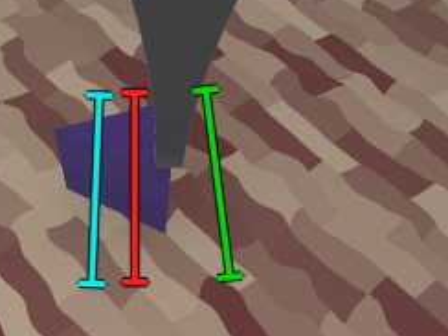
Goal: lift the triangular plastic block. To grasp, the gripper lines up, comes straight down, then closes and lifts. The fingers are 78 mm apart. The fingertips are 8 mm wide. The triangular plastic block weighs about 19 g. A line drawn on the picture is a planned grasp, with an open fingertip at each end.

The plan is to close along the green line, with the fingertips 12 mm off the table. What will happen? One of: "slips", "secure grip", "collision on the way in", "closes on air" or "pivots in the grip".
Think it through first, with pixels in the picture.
Open fingertips: (205, 89) and (229, 276)
Way in: clear.
Between the pads: nothing. They close 10 mm to the side of it.
Answer: closes on air
